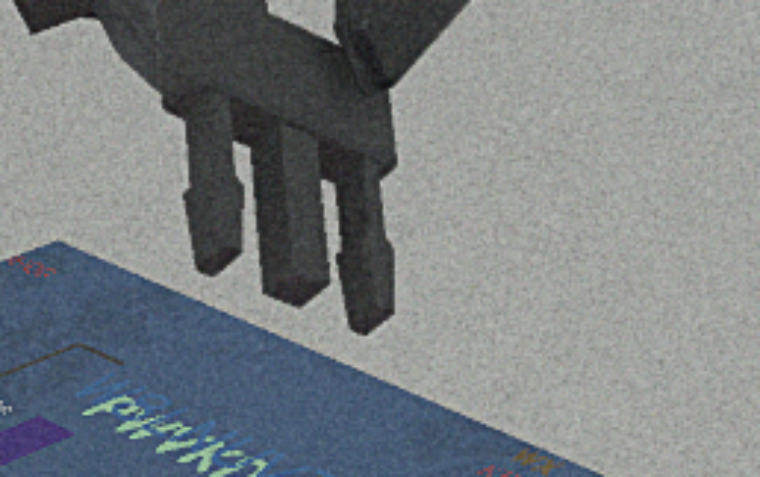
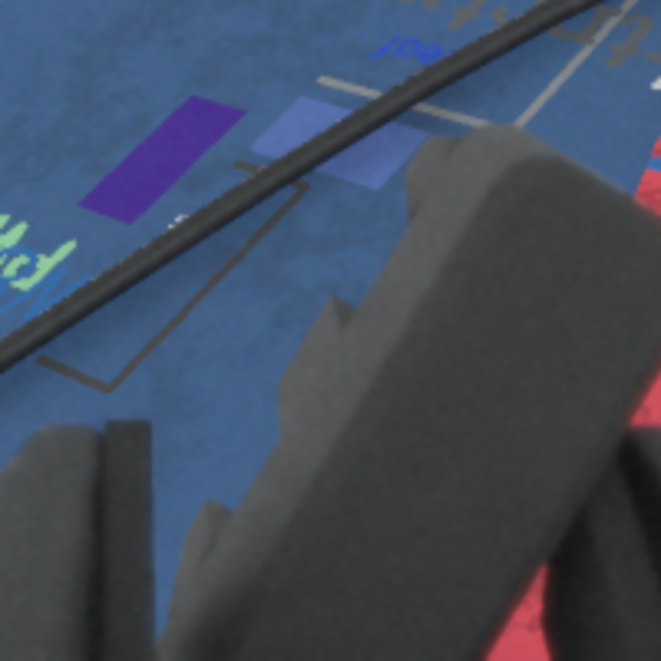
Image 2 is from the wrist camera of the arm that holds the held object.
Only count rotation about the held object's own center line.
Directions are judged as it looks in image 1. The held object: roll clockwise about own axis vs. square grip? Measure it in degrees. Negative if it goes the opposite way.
-31.2
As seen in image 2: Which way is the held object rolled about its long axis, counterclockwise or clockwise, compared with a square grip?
Clockwise
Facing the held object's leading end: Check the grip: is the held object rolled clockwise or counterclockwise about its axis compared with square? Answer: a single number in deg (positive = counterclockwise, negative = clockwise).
31.2
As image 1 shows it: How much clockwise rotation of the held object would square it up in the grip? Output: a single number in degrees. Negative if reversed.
31.2
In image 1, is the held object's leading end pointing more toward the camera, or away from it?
Toward
